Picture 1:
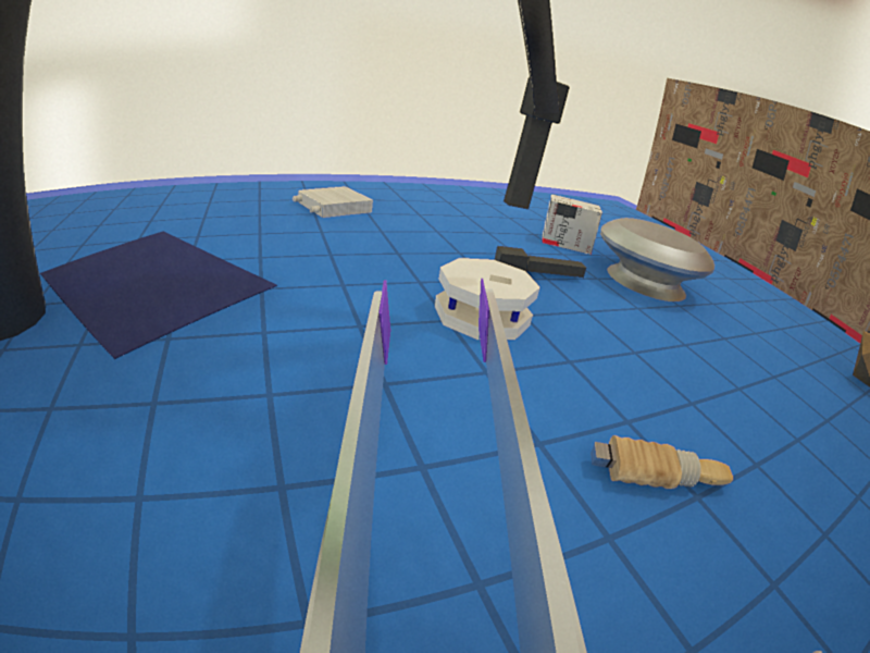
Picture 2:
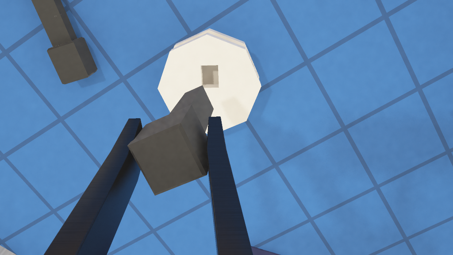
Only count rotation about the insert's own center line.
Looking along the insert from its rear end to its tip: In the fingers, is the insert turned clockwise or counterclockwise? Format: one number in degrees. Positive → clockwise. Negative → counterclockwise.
-22.9
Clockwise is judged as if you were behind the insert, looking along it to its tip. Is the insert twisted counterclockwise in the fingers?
yes
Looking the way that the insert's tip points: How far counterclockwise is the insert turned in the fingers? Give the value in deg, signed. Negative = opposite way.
22.9
